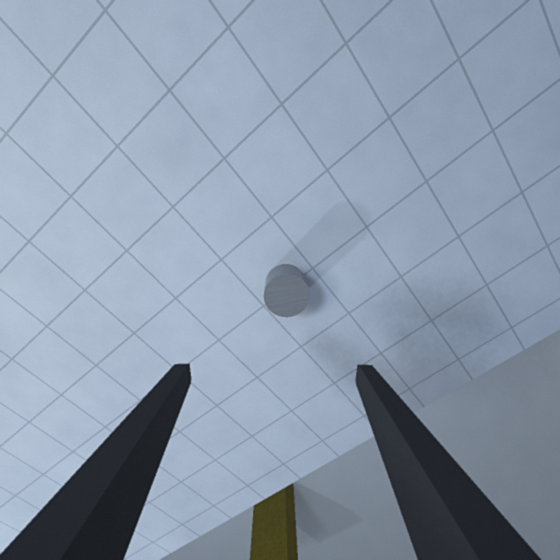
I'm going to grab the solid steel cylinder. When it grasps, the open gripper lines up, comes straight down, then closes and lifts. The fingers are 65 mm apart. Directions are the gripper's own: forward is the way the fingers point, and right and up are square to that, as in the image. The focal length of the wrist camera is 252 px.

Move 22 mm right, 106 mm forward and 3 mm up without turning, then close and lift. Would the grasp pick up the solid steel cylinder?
Yes.

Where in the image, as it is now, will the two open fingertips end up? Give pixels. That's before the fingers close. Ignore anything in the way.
(262, 279) and (344, 280)

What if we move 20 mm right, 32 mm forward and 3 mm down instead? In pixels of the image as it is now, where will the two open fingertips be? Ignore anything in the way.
(250, 335) and (375, 336)

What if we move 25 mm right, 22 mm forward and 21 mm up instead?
(259, 299) and (402, 301)
